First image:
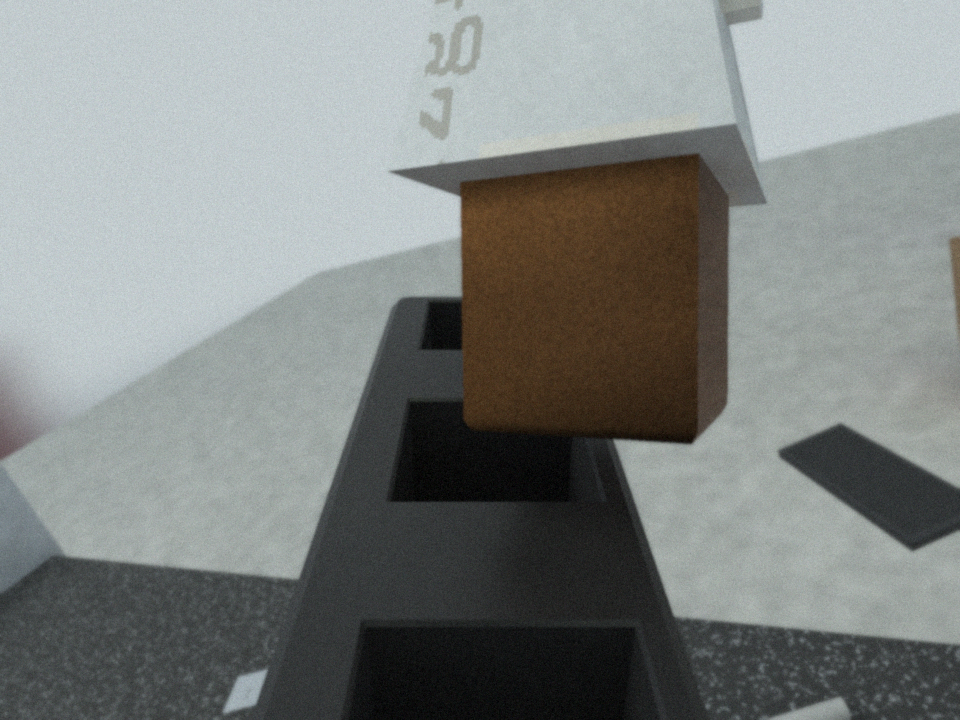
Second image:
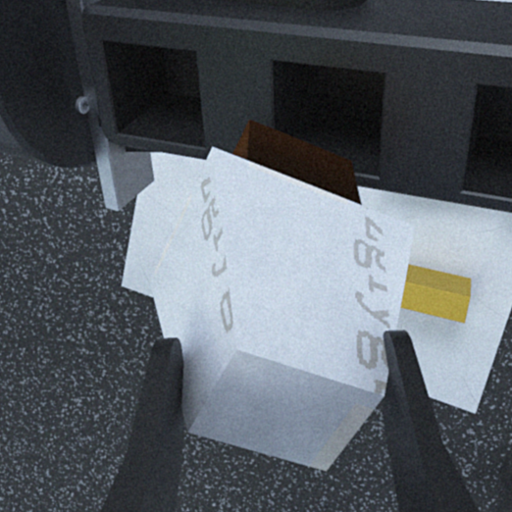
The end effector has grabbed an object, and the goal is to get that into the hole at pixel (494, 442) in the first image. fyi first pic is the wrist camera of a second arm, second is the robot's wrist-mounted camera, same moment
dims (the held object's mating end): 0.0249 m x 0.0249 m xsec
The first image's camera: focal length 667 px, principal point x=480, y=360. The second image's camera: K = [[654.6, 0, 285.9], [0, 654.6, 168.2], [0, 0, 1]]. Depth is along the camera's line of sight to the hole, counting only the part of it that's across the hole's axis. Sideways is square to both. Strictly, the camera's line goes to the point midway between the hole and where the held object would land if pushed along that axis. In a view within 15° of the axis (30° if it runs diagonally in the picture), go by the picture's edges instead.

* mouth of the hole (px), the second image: x=325, y=120
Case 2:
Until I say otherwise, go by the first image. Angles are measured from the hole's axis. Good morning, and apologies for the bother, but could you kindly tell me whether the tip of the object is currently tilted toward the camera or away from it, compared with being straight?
Toward
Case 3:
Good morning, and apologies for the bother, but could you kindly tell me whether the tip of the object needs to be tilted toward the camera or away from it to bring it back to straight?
Away
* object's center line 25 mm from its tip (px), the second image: x=279, y=247
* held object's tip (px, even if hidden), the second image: x=277, y=181
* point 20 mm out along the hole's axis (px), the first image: x=495, y=305
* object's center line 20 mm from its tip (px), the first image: x=604, y=252
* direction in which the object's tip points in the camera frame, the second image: [-0.03, -0.50, 0.87]
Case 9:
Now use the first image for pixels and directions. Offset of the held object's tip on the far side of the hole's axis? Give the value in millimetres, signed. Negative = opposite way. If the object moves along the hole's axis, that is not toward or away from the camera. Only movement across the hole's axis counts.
-7.2
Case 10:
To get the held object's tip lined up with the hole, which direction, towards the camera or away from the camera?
away
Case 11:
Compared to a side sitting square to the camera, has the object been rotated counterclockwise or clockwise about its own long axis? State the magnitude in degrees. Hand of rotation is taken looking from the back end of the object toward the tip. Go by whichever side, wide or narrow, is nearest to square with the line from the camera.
16° clockwise
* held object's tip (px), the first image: x=605, y=421
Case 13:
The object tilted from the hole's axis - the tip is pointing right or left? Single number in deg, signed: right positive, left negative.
3
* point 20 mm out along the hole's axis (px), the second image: x=296, y=162
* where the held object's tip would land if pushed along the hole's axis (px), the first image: x=599, y=480
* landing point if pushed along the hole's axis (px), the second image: x=290, y=164
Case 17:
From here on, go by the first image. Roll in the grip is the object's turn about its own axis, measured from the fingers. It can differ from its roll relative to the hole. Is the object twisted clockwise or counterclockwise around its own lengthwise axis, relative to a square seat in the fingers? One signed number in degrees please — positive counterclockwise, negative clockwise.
-26
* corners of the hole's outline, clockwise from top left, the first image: x=410, y=398, x=575, y=398, x=602, y=499, x=390, y=499
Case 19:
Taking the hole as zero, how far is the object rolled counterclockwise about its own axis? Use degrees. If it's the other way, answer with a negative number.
-26
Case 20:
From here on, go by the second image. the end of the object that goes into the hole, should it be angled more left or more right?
right
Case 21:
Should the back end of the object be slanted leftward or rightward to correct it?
It should be slanted leftward.
